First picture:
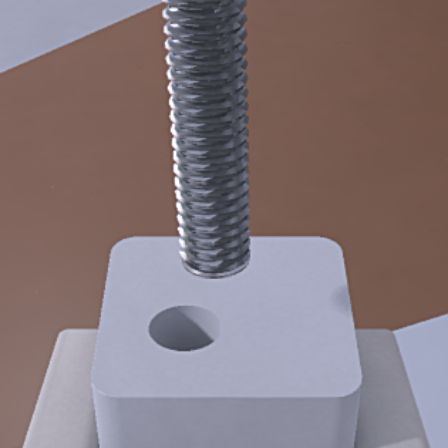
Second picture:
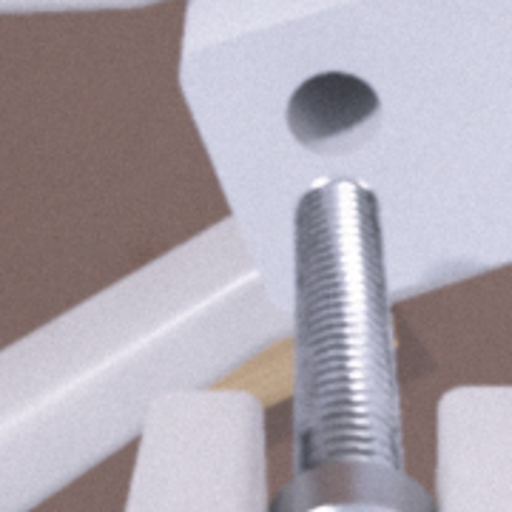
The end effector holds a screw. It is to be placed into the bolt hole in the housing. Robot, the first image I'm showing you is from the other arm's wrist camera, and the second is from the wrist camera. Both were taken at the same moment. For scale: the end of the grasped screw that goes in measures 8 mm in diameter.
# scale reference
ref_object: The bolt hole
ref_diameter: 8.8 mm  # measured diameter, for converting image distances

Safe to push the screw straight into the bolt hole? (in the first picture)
No. Shift the screw 4 mm left and 1 mm farther from the camera. Then slide it straight in.
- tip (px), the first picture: [215, 260]
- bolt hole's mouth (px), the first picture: [185, 327]
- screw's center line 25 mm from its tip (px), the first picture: [206, 42]
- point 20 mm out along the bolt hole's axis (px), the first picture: [179, 181]
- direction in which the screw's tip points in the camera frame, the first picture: [0.03, 0.77, 0.64]
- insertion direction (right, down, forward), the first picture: [0.00, 0.75, 0.66]
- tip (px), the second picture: [337, 212]
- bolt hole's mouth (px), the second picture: [334, 114]
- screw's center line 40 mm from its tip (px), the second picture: [350, 494]
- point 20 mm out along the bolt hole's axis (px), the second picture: [336, 233]
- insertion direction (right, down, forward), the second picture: [0.02, -0.62, 0.78]
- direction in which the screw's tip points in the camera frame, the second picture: [0.01, -0.59, 0.81]
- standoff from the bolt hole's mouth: 10 mm
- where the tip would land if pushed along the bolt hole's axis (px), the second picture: [336, 151]
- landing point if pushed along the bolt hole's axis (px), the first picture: [216, 332]
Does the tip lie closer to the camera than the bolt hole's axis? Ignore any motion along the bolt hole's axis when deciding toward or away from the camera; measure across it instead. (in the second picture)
no
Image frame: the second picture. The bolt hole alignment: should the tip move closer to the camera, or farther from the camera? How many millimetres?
closer, 4 mm
